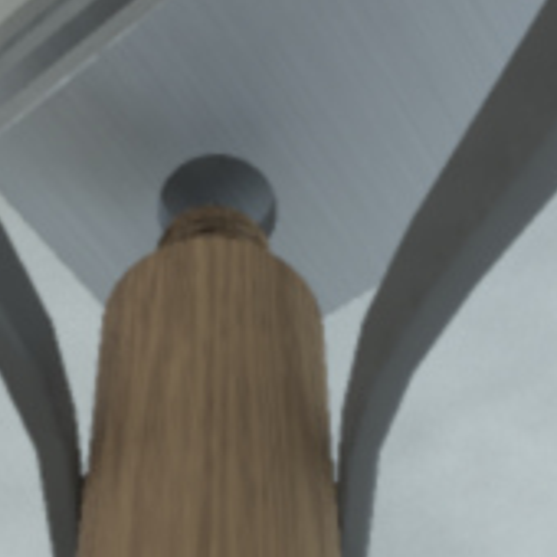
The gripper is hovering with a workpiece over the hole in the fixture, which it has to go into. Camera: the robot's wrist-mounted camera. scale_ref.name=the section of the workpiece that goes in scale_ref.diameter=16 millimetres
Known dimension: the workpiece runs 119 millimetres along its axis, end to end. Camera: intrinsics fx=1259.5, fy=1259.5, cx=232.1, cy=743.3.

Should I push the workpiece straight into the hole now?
Yes. It's lined up and straight, so push it straight in.
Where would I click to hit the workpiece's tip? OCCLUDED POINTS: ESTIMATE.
(213, 257)
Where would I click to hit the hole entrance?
(217, 212)
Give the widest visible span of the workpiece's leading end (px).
108
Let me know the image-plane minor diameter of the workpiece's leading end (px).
98
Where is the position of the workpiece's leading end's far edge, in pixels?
(213, 304)
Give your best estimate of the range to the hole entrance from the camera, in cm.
19.0 cm
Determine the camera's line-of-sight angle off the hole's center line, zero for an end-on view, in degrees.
30
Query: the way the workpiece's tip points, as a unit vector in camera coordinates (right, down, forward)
[0.00, -0.80, 0.60]
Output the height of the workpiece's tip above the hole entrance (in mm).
11.1
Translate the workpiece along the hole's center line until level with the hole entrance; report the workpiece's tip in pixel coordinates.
(214, 212)
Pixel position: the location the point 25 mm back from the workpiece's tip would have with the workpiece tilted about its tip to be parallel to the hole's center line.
(212, 373)
